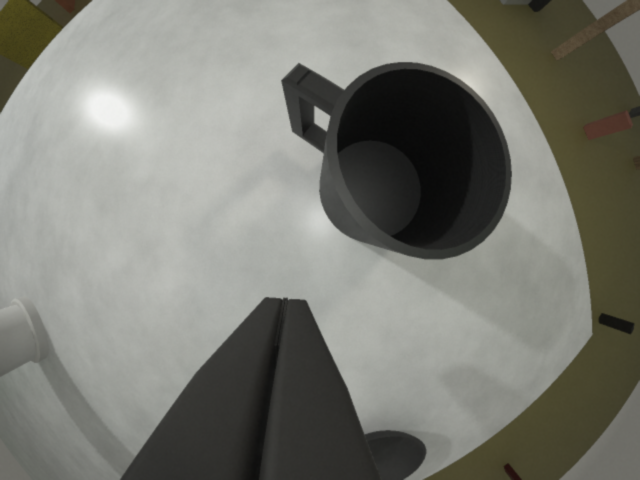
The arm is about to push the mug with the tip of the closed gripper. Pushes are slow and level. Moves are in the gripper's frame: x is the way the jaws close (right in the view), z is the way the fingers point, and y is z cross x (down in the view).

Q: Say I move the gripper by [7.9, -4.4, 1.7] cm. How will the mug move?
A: It slides, and turns counterclockwise by about 45° (seen from above).

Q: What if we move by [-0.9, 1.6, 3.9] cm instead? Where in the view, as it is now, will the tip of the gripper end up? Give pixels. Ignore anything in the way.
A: [278, 289]

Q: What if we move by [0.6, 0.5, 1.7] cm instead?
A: [300, 297]
